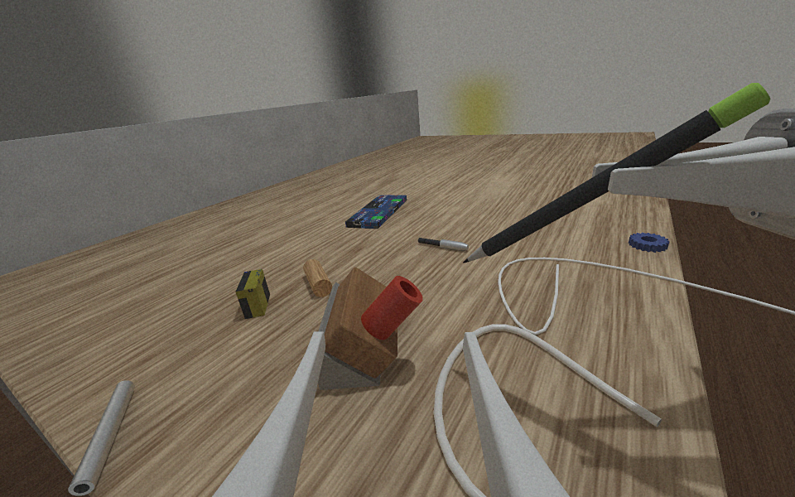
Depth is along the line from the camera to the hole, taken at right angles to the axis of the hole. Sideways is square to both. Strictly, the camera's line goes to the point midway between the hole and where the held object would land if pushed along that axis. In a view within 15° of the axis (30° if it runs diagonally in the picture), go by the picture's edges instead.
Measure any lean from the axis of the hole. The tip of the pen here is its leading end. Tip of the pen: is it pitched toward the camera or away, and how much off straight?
Away, 21°
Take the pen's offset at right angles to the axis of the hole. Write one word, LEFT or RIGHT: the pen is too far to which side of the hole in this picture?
RIGHT
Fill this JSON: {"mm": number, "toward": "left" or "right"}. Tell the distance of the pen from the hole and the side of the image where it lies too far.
{"mm": 13.7, "toward": "right"}
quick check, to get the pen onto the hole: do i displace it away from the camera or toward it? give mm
toward the camera, 7.5 mm
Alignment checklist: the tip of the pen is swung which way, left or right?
left
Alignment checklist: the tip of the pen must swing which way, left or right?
right
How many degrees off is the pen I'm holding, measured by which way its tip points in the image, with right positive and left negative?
-13°
